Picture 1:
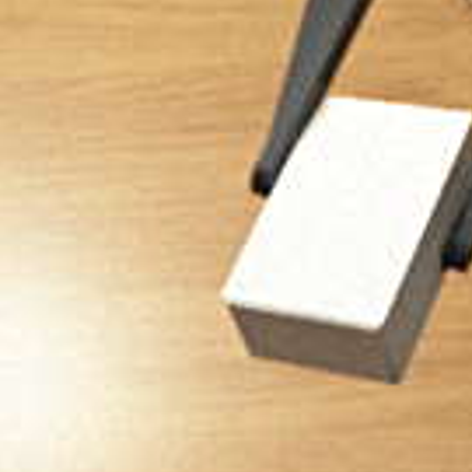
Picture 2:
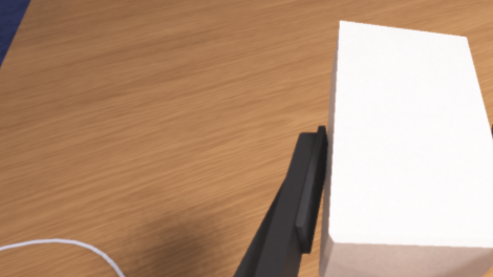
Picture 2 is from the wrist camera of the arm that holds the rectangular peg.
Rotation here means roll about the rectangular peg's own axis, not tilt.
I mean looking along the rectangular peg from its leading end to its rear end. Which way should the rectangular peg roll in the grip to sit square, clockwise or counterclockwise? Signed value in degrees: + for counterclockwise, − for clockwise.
-14
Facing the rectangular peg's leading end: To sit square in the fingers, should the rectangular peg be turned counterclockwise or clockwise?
clockwise
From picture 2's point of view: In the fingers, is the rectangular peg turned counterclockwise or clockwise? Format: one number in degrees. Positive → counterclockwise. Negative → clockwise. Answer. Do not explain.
-14
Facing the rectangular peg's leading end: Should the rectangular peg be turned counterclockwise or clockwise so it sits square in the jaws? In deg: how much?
14° clockwise
